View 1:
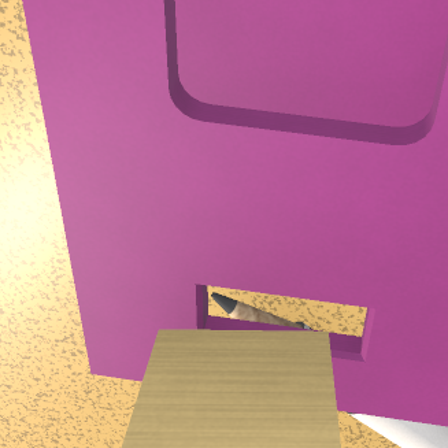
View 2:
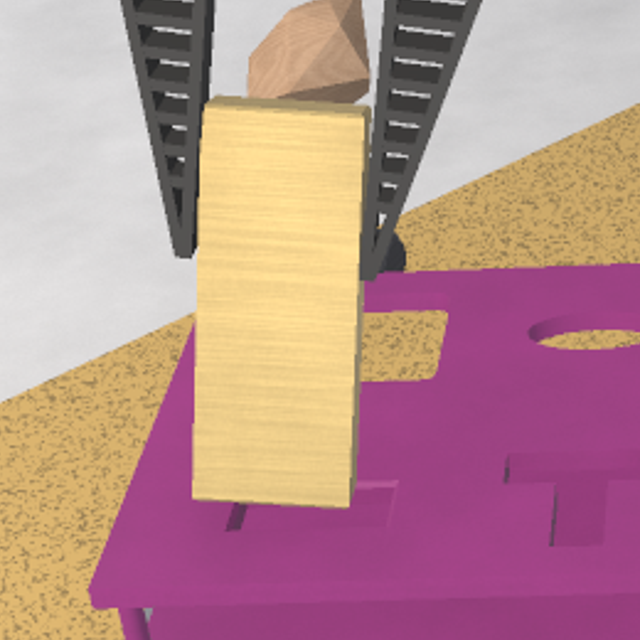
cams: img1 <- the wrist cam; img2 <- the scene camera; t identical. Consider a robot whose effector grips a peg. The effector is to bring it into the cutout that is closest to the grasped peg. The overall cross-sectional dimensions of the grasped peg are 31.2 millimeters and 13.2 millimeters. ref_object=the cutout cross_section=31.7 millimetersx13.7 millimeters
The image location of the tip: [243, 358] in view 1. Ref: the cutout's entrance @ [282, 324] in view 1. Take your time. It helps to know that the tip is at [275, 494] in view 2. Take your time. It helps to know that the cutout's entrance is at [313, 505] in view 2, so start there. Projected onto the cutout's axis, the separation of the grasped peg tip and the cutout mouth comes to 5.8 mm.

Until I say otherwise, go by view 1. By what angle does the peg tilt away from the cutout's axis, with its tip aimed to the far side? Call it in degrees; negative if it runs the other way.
18

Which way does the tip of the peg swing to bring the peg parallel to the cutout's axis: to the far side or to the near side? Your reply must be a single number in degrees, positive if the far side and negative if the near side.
-18

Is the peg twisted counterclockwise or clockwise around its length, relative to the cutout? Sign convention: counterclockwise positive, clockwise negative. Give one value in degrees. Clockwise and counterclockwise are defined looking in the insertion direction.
3

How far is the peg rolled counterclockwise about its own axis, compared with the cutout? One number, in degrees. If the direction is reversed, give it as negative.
3

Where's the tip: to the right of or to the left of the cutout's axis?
left

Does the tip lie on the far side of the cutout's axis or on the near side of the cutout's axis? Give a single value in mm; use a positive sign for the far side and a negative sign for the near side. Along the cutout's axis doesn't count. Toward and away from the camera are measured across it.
4.6

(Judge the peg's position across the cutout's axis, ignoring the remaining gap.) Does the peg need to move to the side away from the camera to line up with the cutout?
No

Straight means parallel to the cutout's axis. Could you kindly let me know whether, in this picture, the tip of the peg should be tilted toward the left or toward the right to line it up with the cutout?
The tip should be tilted toward the right.

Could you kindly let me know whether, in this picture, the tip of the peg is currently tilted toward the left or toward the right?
The tip is tilted toward the left.
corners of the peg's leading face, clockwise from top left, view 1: [163, 330], [324, 332], [321, 385], [164, 384]
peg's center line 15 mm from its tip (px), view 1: [238, 416]
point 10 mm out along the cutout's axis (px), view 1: [274, 369]
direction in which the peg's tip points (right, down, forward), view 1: [-0.03, -0.28, 0.96]
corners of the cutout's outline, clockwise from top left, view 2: [243, 488], [394, 483], [385, 523], [230, 528]
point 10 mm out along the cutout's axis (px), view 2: [306, 465]
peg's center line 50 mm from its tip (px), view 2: [283, 254]
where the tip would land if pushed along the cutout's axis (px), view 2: [279, 518]
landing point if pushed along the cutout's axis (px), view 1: [249, 332]
